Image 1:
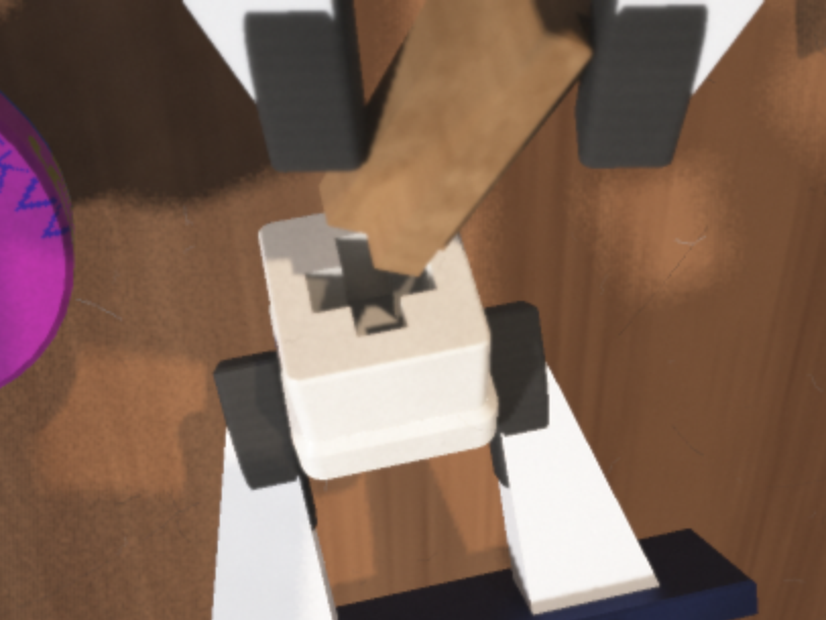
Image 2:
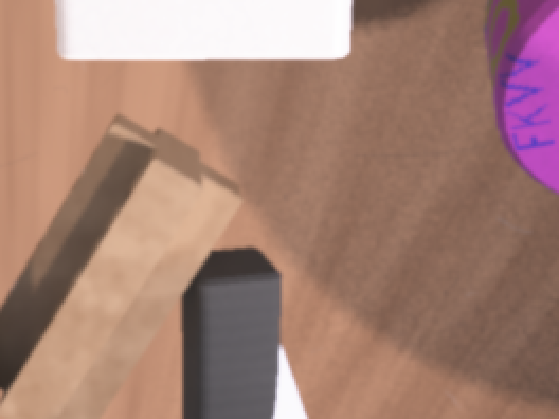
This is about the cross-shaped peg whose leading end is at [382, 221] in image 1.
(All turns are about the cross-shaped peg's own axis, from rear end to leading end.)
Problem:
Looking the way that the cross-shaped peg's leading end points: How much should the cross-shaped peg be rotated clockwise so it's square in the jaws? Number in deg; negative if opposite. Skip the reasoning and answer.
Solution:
15
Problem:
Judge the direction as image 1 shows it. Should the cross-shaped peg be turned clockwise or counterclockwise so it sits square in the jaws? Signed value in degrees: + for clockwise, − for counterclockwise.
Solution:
15
